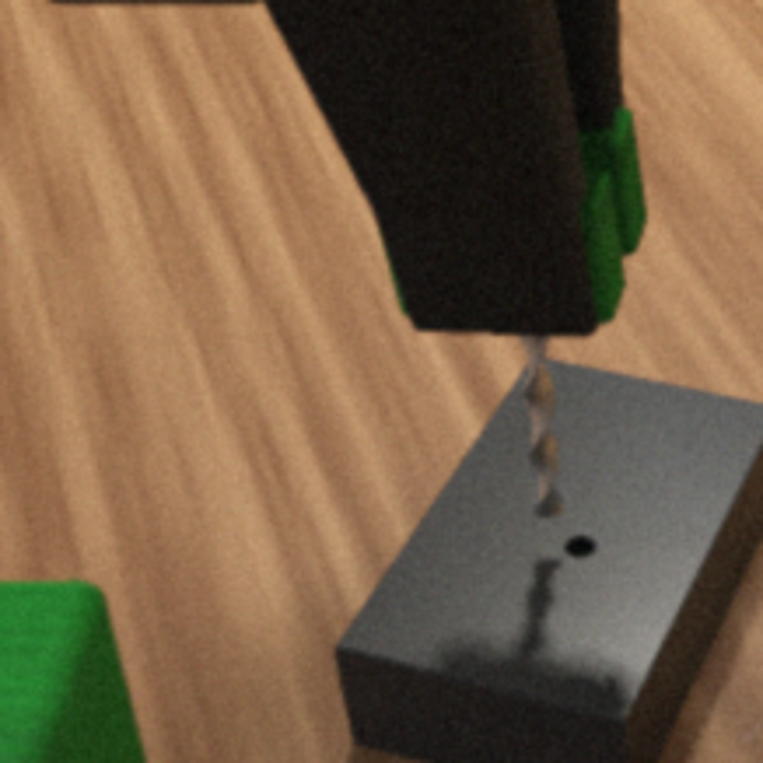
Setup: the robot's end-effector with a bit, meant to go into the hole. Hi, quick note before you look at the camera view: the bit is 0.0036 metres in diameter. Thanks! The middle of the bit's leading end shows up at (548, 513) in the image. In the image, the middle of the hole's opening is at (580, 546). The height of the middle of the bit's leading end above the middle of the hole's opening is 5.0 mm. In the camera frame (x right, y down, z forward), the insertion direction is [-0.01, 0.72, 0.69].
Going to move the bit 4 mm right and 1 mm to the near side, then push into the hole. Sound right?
Yes. It's already straight, so go ahead.
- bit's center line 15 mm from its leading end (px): (540, 415)
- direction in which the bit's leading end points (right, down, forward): [-0.01, 0.72, 0.70]
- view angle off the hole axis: 47°
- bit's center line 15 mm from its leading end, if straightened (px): (540, 414)
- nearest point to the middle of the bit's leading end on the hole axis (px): (578, 516)
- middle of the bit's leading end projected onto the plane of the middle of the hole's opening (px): (551, 543)
